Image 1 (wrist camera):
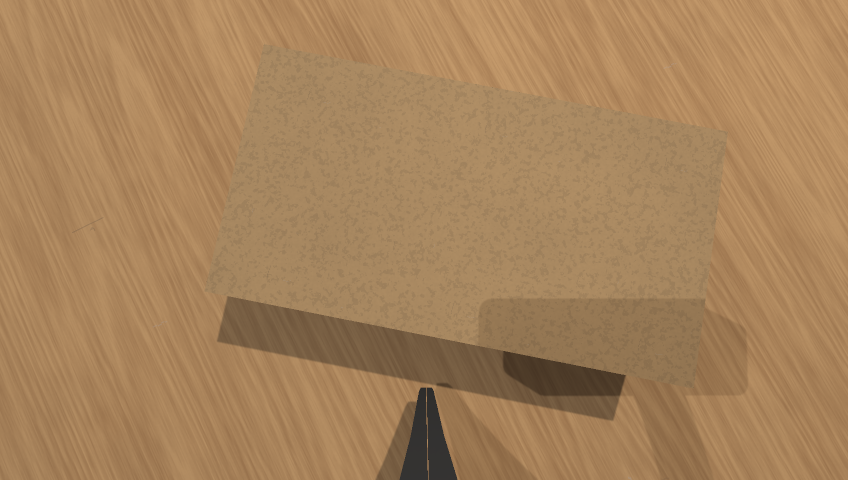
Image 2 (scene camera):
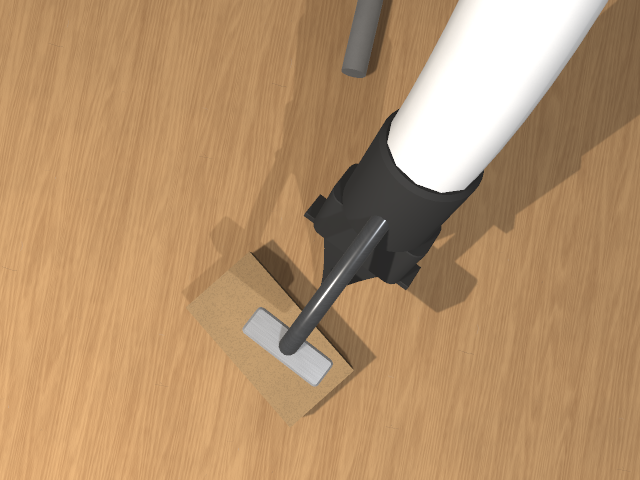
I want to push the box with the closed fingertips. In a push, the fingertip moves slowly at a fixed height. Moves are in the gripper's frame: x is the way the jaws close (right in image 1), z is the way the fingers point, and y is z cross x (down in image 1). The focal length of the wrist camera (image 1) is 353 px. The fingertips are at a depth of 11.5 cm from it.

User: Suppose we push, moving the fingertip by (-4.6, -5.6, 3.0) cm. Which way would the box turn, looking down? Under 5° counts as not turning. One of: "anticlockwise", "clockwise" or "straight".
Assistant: clockwise

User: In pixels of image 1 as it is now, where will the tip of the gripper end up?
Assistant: (286, 200)

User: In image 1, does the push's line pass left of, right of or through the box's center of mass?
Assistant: Left of it
